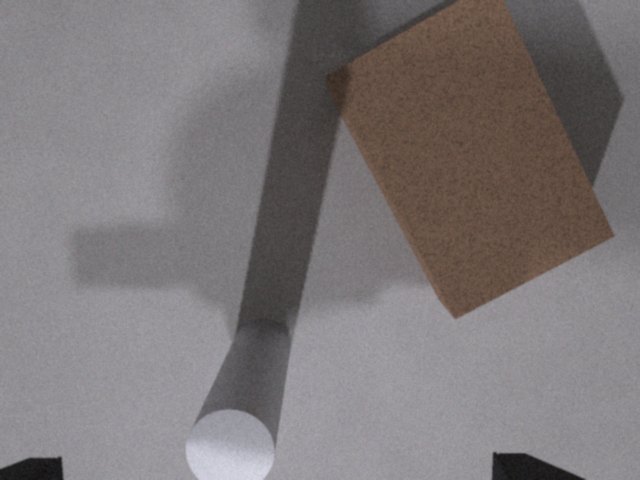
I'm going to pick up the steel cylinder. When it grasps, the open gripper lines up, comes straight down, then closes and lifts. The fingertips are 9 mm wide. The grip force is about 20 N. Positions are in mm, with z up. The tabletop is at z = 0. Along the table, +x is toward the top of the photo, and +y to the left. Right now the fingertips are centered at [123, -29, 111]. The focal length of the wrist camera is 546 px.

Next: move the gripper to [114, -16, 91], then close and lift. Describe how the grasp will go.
The fingers miss it, and close on air.

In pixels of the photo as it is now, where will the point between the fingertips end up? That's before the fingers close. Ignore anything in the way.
[236, 461]

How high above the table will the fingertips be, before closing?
91 mm
